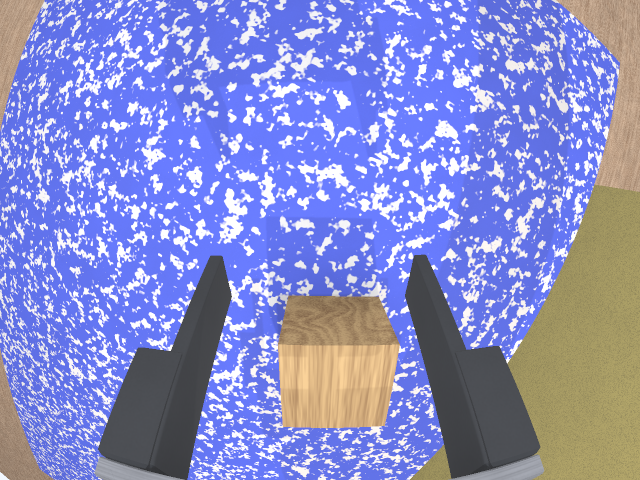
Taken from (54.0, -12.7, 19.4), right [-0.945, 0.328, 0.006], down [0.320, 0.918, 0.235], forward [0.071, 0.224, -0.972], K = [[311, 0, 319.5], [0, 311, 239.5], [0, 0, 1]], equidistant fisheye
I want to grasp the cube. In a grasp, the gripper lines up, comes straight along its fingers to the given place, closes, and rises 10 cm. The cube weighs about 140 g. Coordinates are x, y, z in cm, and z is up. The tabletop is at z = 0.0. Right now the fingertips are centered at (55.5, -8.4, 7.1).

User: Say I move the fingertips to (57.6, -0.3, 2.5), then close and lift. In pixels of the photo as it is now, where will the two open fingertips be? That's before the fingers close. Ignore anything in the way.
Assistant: (269, 367) and (386, 366)

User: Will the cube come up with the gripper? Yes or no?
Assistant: Yes

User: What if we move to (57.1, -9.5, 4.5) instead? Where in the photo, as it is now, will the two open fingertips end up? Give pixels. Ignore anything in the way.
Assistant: (206, 248) and (358, 248)

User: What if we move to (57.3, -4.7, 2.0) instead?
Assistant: (248, 309) and (372, 309)
